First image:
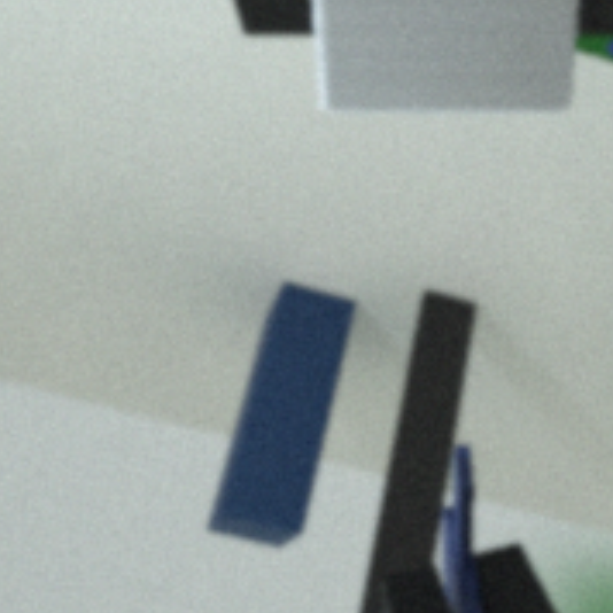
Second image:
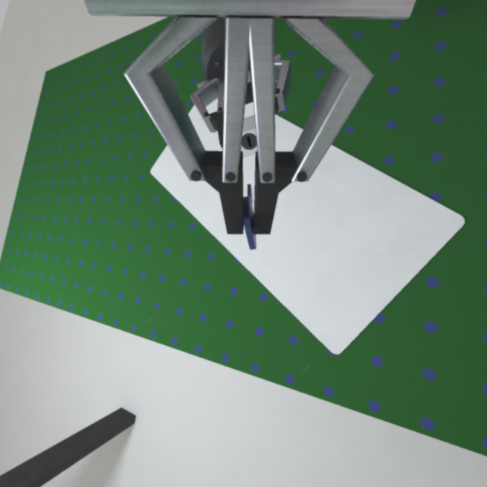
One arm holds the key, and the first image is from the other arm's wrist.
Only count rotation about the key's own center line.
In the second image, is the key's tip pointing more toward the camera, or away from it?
away
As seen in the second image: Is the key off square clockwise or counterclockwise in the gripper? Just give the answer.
counterclockwise
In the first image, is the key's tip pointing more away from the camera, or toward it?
toward
